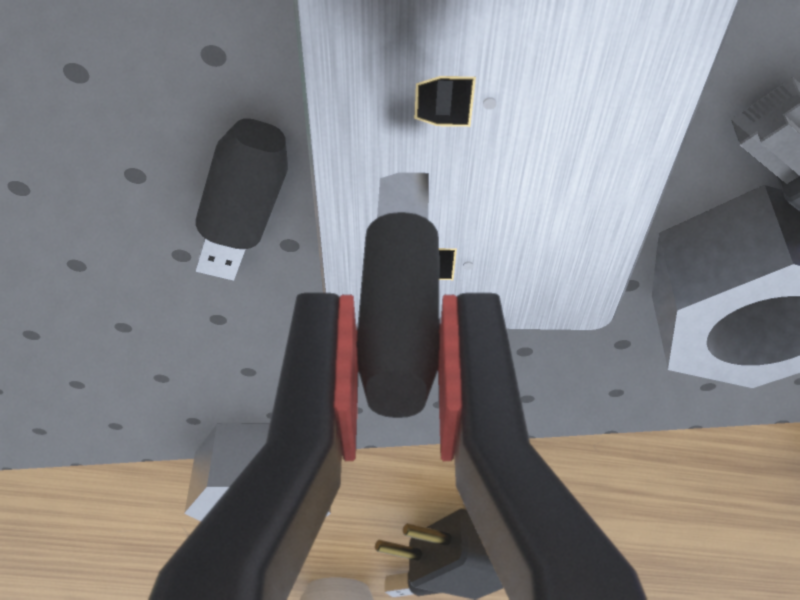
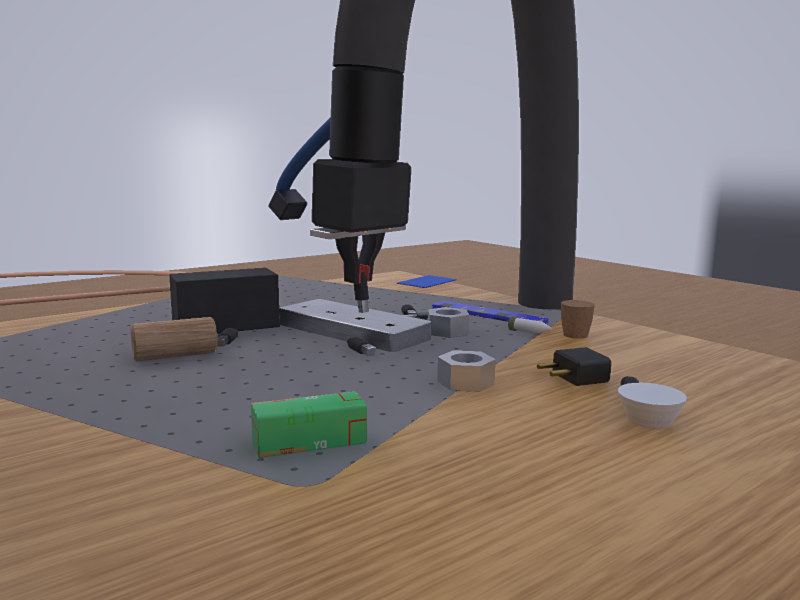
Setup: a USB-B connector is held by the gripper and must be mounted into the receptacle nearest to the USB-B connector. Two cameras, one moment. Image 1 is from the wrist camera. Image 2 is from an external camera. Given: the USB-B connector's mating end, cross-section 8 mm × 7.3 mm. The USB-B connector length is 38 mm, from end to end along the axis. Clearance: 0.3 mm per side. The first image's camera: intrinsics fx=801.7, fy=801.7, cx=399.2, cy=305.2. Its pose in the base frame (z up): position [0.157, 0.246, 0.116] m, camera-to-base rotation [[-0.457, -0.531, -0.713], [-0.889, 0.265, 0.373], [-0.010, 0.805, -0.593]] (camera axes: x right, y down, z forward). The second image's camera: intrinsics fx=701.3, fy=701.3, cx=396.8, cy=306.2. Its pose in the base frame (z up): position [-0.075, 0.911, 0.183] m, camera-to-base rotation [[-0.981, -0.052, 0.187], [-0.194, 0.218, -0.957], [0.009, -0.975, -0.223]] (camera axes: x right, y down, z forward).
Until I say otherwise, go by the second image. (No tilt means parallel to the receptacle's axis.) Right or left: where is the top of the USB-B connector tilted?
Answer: left
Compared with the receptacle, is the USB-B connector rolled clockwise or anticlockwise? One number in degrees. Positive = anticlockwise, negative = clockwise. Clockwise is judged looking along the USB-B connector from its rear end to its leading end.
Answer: 1
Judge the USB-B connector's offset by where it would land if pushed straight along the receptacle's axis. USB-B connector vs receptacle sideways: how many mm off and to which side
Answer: 4 mm, right
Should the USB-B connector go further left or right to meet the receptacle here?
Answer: left
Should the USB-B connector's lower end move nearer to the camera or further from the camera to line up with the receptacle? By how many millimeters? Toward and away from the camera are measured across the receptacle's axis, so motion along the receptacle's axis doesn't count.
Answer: 11 mm further
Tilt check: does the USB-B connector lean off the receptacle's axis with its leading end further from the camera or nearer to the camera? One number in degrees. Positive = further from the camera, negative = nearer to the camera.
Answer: -4
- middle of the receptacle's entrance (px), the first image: (444, 101)
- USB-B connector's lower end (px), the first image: (404, 192)
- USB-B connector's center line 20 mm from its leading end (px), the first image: (400, 286)
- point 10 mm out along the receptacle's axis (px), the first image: (445, 148)
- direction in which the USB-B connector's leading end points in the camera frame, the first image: [0.03, -0.73, 0.68]
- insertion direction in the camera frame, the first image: [0.01, -0.80, 0.59]
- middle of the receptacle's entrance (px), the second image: (359, 318)
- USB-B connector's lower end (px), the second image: (363, 312)
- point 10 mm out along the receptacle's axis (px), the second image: (359, 308)
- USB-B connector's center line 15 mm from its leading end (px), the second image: (361, 296)
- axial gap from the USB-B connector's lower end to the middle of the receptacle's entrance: 9 mm
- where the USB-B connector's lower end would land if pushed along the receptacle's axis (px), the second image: (363, 321)
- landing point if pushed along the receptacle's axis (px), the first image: (404, 152)
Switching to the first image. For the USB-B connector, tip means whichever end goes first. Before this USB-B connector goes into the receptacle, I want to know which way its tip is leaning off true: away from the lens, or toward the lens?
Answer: Away from the lens
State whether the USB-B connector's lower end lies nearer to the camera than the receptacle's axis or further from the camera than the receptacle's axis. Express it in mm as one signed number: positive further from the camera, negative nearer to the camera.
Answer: 10
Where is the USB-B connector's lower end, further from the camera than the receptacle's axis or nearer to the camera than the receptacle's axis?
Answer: further
